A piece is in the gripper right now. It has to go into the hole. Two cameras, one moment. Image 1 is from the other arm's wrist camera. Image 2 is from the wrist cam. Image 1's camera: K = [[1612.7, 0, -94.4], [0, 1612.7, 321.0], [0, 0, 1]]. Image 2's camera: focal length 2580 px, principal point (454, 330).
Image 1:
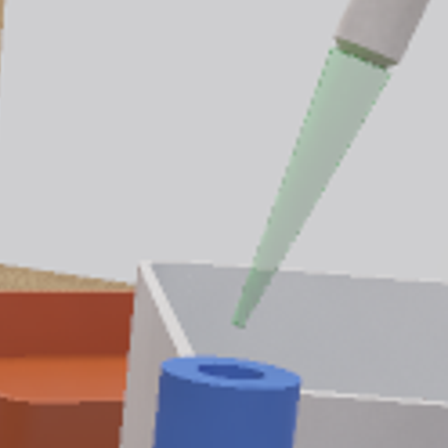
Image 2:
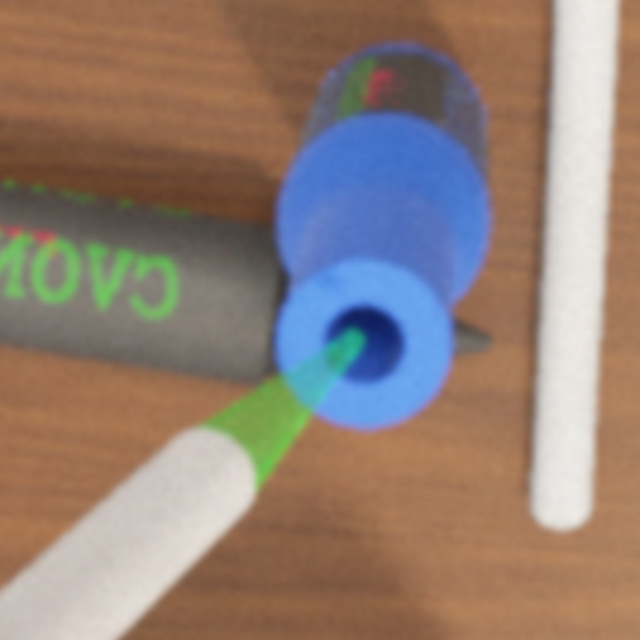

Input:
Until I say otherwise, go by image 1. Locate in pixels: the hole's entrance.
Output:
(230, 371)
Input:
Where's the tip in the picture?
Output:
(236, 325)
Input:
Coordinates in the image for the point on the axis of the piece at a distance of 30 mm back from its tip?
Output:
(376, 27)
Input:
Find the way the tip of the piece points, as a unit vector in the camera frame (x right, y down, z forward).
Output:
[-0.38, 0.90, 0.22]
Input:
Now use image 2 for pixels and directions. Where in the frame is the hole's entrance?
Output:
(364, 344)
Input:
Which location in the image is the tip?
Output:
(355, 338)
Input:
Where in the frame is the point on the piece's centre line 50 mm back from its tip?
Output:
(56, 617)
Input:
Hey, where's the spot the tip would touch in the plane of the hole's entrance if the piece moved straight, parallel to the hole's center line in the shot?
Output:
(358, 321)
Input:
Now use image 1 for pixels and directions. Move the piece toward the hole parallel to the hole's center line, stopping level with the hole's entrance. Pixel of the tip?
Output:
(231, 376)
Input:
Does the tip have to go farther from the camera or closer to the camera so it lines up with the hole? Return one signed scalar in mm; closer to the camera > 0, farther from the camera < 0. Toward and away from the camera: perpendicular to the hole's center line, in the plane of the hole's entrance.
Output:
-1.9
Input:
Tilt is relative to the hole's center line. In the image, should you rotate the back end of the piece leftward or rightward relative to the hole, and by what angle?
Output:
Leftward, 18°
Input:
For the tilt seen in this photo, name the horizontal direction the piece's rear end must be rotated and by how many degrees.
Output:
Left, 18°
